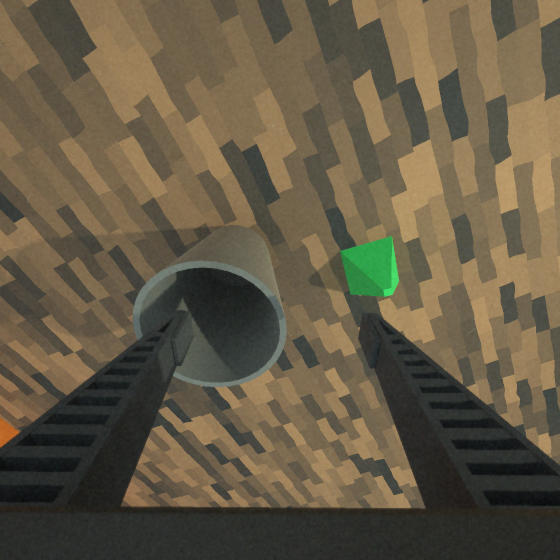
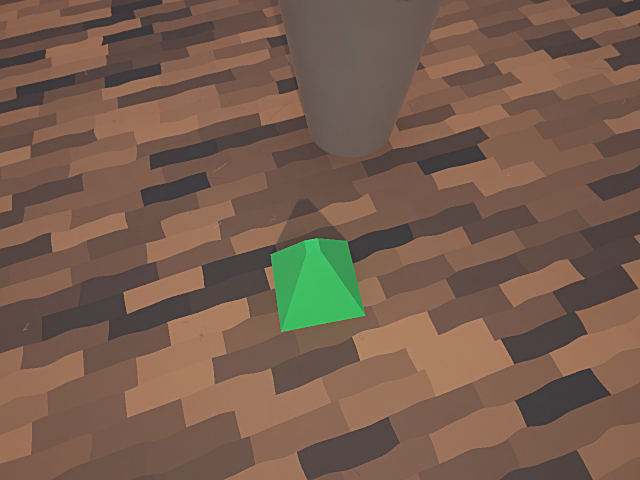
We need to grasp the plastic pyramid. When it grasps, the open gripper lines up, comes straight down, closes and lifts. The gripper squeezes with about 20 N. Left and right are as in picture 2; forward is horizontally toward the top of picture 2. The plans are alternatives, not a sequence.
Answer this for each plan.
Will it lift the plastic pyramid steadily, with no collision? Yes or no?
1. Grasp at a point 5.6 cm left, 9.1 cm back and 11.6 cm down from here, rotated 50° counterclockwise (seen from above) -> No
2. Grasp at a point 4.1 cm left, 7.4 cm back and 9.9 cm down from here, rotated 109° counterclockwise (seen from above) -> Yes
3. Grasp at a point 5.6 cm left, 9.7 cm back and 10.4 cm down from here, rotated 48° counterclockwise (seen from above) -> No
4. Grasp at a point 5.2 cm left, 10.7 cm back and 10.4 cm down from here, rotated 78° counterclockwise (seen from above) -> No
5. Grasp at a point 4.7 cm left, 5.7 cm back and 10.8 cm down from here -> No
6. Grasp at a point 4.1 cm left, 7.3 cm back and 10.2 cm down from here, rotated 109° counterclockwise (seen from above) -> Yes
